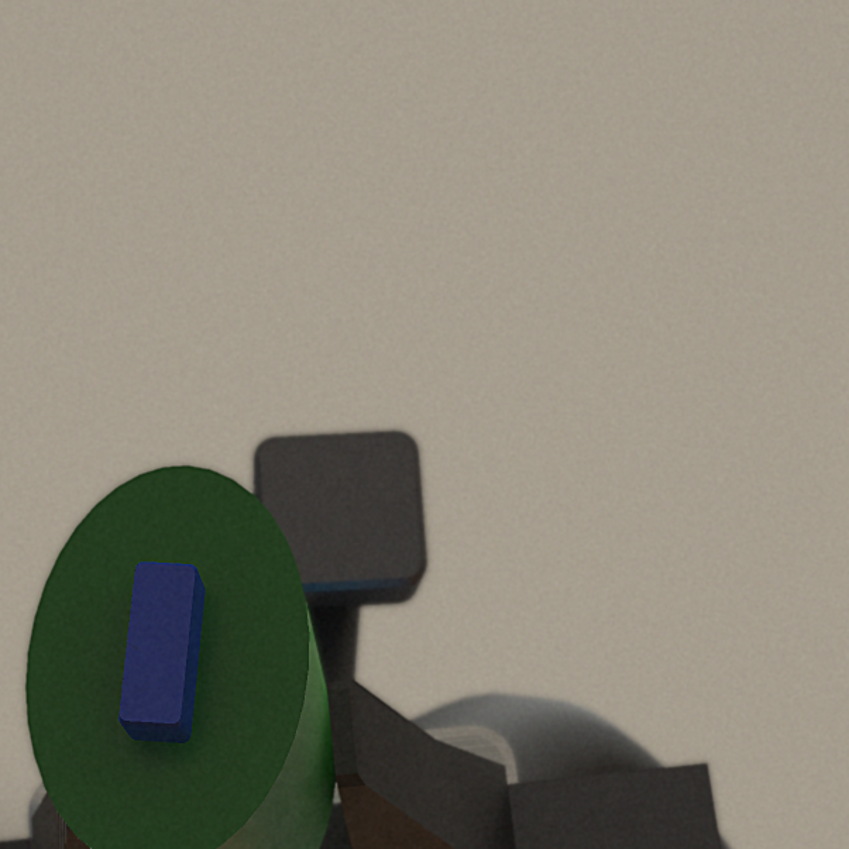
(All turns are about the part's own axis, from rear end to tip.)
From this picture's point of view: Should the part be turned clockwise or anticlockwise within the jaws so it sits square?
anticlockwise
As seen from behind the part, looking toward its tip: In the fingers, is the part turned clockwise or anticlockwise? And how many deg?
anticlockwise, 10 deg
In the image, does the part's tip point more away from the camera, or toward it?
toward
